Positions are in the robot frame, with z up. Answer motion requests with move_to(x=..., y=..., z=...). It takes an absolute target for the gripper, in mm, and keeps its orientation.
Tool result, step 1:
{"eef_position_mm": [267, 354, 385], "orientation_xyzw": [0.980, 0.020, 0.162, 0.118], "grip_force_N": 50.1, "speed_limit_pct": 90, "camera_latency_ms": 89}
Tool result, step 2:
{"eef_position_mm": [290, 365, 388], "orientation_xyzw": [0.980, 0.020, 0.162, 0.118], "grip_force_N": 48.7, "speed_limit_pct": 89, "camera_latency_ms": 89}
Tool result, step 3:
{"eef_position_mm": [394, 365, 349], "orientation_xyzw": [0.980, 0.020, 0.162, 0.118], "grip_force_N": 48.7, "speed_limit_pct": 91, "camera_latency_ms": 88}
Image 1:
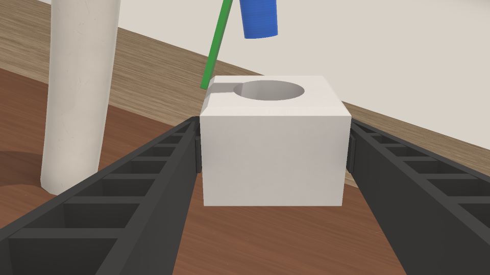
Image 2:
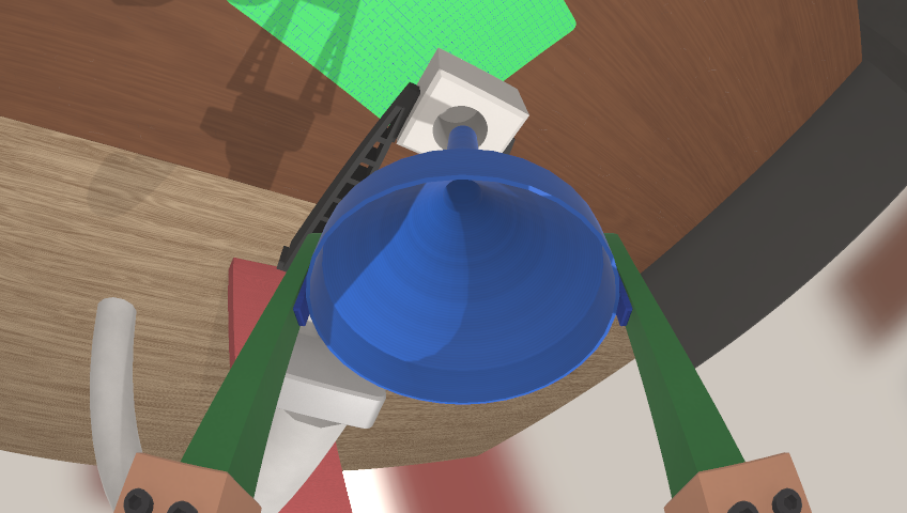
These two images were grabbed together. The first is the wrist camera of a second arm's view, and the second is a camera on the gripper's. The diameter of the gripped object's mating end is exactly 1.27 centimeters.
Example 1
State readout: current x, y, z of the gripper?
[394, 365, 349]
